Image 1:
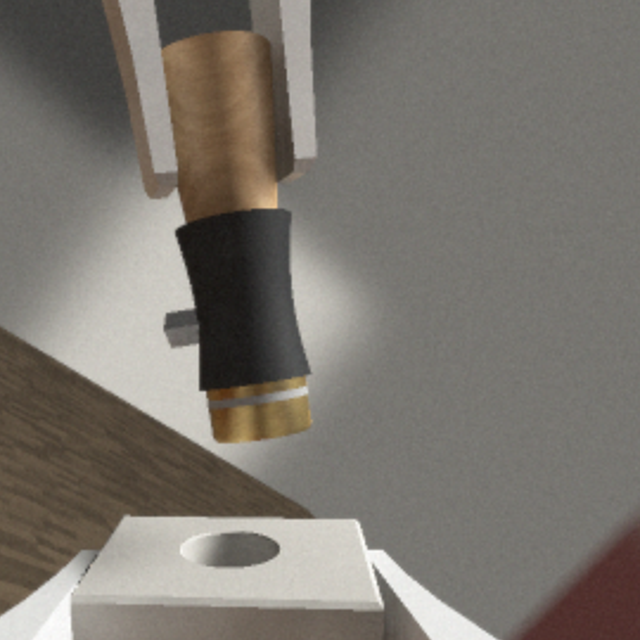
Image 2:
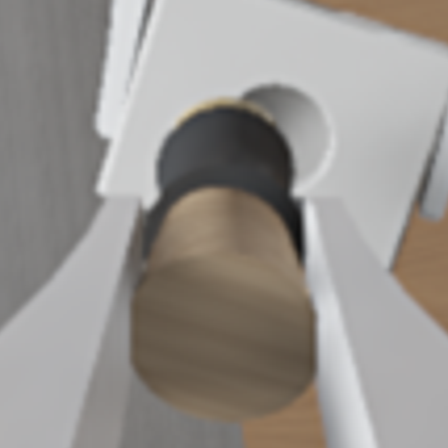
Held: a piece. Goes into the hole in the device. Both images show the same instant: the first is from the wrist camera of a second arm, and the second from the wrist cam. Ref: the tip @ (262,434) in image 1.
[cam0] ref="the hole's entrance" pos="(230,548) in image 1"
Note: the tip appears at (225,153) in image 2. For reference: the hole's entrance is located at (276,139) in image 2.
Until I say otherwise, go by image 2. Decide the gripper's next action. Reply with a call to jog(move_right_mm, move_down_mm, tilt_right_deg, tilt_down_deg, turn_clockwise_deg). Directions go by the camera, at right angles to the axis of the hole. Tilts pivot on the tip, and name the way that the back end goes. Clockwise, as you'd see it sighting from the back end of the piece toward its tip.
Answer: jog(6.4, 1.3, -6, -8, 0)
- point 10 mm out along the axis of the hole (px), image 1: (229,501)
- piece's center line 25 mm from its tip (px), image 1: (243,301)
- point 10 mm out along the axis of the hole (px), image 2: (272,148)
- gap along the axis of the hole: 23.4 mm
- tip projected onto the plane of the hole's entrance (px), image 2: (240,131)
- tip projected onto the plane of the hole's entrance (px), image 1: (262,547)
